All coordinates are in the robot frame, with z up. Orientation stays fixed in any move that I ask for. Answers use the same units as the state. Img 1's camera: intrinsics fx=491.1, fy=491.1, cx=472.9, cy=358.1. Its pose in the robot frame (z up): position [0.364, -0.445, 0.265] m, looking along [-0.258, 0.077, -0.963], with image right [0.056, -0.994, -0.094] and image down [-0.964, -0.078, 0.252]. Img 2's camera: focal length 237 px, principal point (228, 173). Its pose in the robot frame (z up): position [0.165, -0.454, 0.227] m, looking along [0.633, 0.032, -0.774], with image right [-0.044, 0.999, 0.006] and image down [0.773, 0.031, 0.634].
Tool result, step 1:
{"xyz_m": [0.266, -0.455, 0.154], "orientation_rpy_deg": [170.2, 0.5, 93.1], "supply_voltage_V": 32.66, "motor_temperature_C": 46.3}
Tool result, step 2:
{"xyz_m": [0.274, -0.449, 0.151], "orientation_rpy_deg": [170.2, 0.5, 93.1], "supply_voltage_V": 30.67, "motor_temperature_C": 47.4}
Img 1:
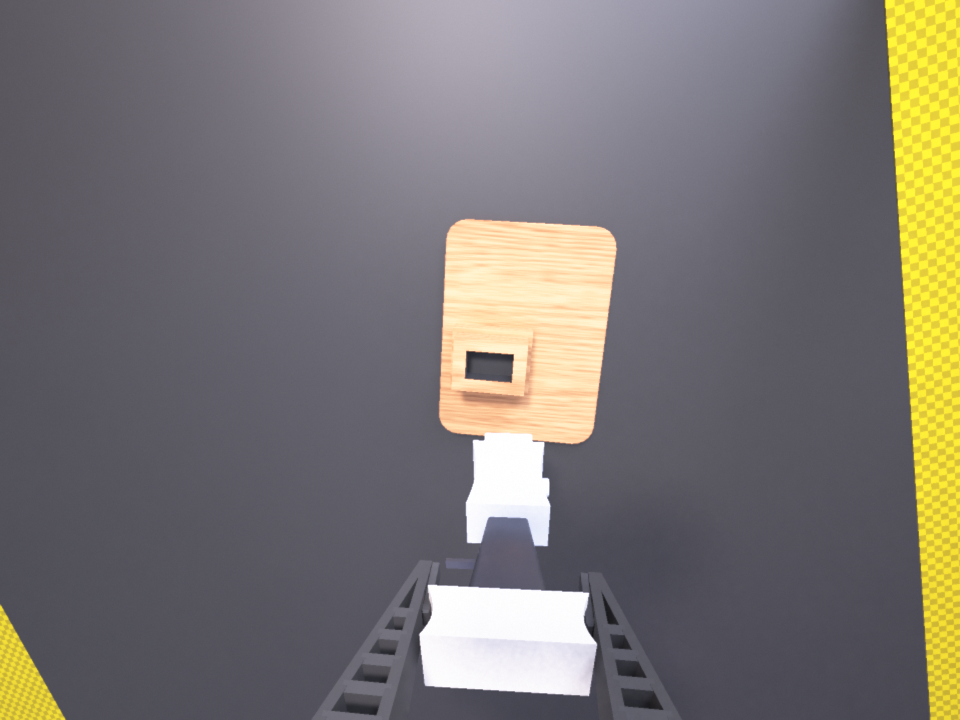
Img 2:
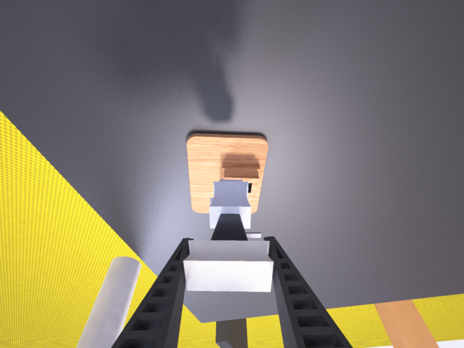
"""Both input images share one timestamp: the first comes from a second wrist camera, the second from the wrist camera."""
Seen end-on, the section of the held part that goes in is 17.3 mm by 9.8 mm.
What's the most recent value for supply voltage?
30.67 V
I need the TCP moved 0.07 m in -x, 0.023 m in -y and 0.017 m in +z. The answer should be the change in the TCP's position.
[-0.070, -0.023, 0.017]
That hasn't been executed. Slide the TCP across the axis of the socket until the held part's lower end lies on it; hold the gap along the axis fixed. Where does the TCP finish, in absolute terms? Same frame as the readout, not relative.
[0.297, -0.439, 0.151]
